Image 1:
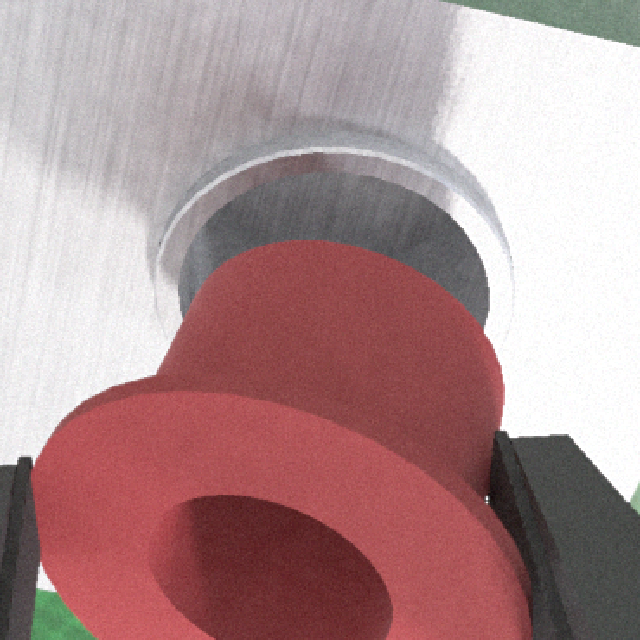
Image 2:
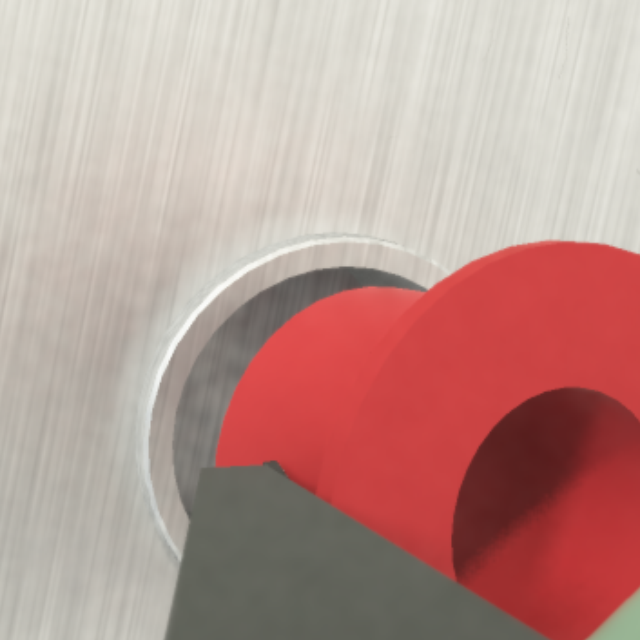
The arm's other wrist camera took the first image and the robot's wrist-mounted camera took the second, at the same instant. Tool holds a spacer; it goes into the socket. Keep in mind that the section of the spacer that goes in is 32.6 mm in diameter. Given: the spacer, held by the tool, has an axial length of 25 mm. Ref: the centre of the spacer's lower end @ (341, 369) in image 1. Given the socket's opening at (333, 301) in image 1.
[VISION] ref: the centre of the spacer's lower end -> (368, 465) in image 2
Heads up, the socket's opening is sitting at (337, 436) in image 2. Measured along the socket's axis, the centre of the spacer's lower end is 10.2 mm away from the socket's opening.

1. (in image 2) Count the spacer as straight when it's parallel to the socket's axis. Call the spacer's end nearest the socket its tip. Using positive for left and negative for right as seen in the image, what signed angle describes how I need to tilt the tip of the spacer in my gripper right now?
-13°
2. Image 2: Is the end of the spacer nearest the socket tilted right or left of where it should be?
left
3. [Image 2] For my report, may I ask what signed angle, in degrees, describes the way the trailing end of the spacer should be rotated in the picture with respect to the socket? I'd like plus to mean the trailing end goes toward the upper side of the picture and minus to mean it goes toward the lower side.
-4°
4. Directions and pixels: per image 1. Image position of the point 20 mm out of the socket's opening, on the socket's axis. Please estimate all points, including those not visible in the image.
(326, 442)
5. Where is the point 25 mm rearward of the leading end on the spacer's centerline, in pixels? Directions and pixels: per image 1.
(267, 584)
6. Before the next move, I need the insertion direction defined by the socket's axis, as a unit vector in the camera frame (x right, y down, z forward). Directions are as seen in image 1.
[0.05, -0.46, 0.89]
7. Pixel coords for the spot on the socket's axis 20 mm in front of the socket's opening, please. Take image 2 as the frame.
(427, 495)
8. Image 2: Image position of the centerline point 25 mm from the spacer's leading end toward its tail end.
(562, 524)
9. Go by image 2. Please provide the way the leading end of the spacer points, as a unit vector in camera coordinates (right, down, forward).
[-0.42, -0.07, 0.90]
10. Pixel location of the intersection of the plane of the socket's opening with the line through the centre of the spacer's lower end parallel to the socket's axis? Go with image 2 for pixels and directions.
(326, 437)
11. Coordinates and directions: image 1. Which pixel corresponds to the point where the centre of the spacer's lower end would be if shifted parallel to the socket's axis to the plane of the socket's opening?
(344, 301)
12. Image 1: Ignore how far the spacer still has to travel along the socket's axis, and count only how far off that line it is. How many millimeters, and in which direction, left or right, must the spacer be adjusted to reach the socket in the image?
1 mm, left
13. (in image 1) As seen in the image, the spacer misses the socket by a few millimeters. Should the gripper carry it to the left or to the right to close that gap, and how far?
To the left, 1 mm
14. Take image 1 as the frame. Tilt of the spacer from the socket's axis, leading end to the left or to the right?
Right
